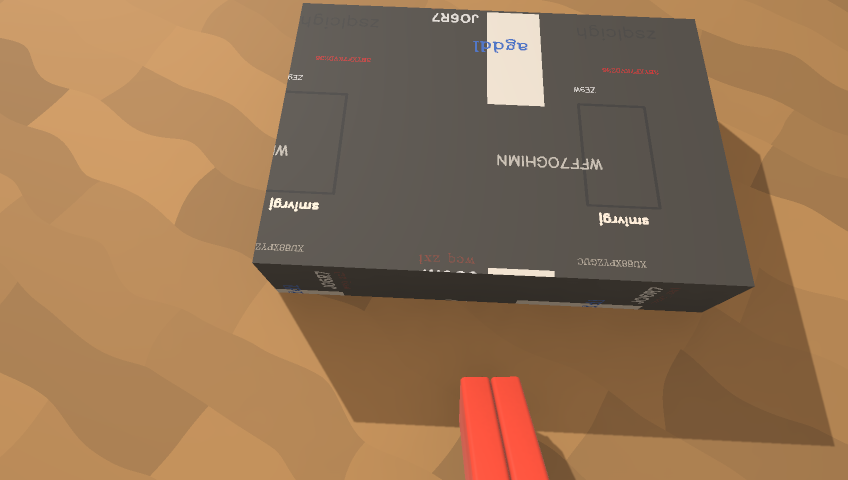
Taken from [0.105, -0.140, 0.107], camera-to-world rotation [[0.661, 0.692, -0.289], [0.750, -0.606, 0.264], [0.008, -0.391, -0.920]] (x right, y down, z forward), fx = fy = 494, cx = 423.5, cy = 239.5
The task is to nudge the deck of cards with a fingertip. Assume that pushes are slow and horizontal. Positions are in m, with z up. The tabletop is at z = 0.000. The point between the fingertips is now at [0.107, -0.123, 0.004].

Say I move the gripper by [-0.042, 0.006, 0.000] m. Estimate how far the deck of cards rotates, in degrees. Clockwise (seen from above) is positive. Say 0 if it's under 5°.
19

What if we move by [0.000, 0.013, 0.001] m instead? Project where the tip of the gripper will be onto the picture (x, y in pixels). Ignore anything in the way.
[531, 350]
